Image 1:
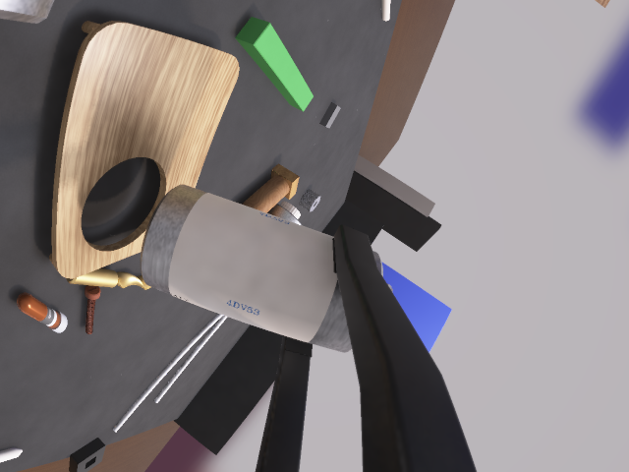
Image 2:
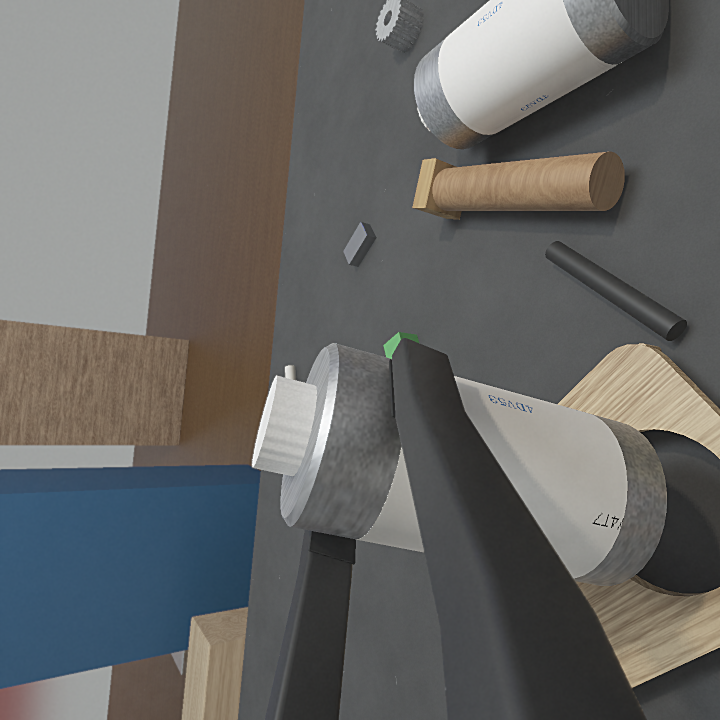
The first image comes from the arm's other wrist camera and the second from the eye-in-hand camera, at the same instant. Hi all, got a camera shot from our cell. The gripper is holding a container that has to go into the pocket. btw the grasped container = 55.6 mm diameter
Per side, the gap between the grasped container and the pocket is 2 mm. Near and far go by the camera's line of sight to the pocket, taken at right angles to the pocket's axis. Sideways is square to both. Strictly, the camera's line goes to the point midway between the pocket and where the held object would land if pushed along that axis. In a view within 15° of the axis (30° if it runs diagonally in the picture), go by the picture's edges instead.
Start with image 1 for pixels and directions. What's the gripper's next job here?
Tilt the container's rear end 18.7° toward the bottom of the picture and 11.3° to the near side, pivoting on its leading end. Shift the container 2.8 mm toward the bottom of the picture and 4.3 mm to the near side. Then guide it straight in.
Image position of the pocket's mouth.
(126, 206)
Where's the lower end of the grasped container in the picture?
(164, 234)
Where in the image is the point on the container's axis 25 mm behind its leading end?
(207, 250)
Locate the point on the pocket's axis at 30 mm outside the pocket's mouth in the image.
(159, 236)
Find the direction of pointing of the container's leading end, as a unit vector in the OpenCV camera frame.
[-0.94, -0.33, -0.11]
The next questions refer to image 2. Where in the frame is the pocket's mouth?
(657, 509)
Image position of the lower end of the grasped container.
(605, 500)
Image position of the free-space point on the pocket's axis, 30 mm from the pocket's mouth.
(611, 515)
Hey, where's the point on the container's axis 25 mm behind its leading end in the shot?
(543, 486)
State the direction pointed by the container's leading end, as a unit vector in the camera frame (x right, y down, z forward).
[0.94, 0.26, 0.22]
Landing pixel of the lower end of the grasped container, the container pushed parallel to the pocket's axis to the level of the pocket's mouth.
(649, 496)
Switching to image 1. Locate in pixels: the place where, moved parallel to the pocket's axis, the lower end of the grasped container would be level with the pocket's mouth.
(133, 206)
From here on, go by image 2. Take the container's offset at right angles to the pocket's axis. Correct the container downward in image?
Yes
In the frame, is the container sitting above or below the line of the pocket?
Above
